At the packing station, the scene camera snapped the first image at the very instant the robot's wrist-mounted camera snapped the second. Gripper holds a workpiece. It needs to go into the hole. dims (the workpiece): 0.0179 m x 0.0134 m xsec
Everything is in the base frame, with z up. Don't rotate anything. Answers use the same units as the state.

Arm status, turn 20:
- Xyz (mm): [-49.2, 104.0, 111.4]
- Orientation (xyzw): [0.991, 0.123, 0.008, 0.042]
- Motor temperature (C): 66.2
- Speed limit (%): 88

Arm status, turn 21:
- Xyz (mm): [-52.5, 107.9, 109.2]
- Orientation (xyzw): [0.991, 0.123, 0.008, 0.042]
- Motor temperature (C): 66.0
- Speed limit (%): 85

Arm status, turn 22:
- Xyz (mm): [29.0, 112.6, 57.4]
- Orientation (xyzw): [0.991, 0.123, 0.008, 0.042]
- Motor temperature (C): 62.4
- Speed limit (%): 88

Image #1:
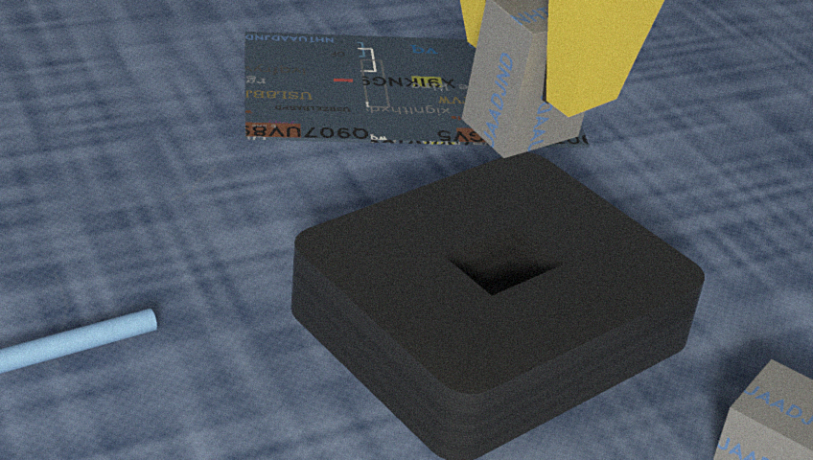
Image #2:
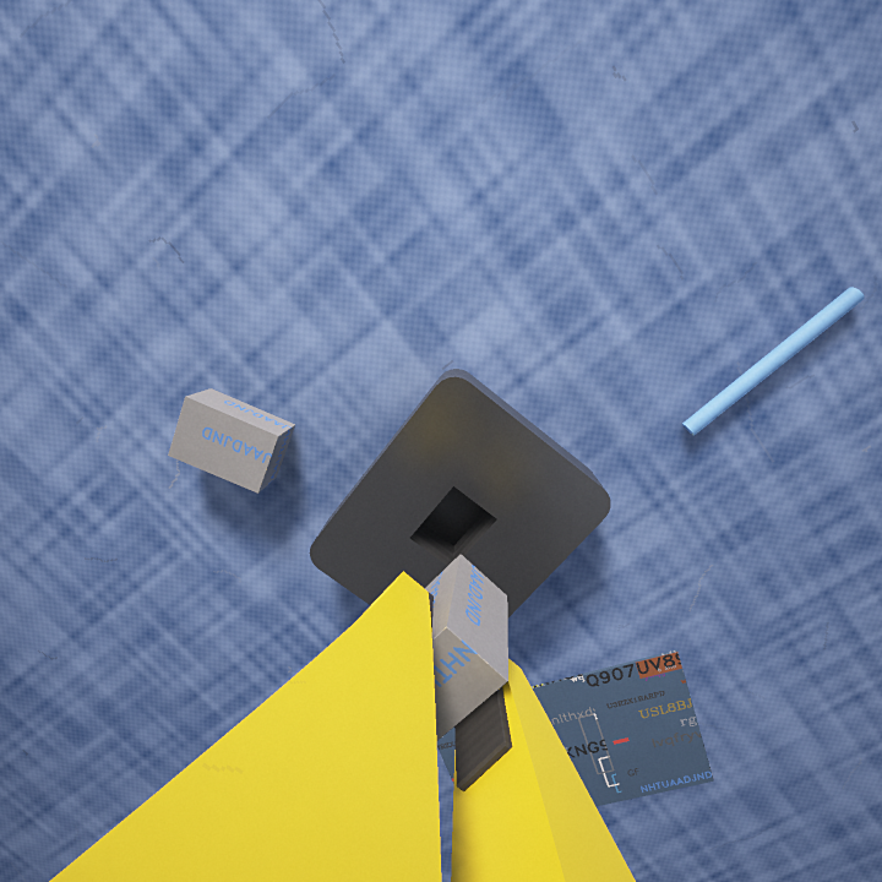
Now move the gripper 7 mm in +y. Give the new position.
[29.0, 119.6, 57.4]

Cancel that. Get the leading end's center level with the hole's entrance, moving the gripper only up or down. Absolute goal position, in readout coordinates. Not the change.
[29.0, 112.6, 29.0]

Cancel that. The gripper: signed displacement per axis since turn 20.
[78.2, 8.6, -54.0]
